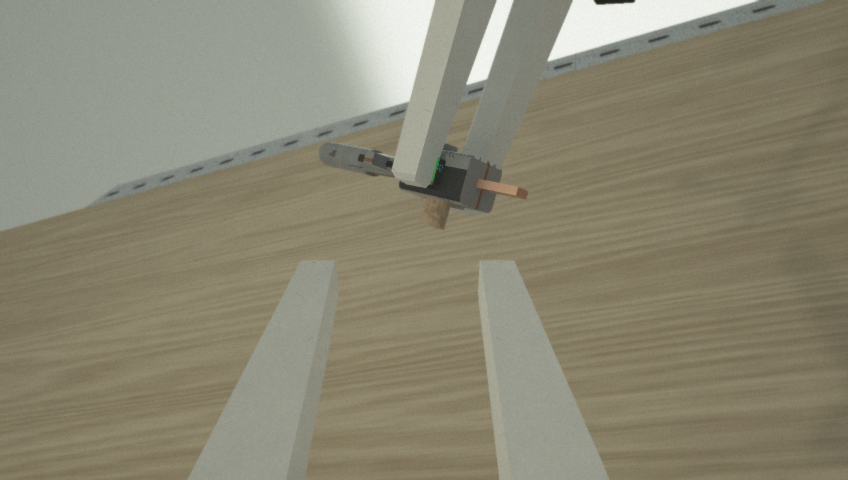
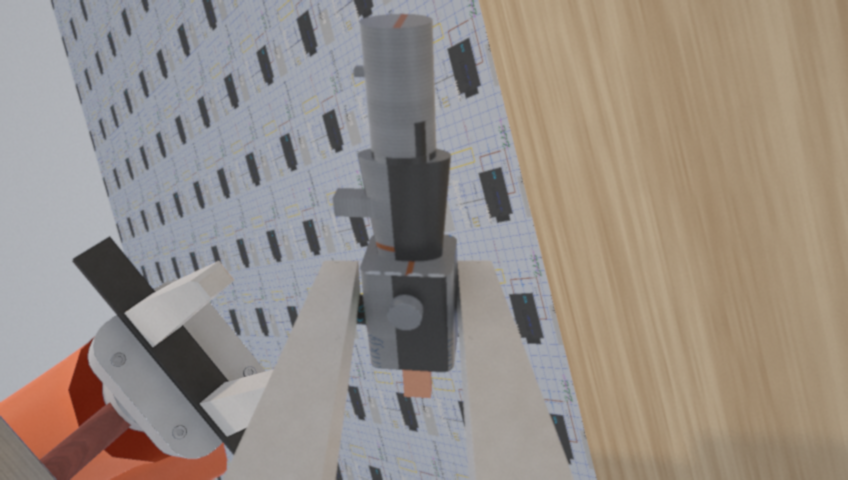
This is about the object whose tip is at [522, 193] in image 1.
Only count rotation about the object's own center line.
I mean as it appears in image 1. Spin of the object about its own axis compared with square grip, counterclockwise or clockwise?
counterclockwise

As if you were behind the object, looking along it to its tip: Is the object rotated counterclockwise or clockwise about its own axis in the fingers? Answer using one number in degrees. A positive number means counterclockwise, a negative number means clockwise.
-7

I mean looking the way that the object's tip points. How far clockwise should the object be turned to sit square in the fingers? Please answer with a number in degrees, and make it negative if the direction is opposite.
-7

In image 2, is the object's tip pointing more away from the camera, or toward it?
away
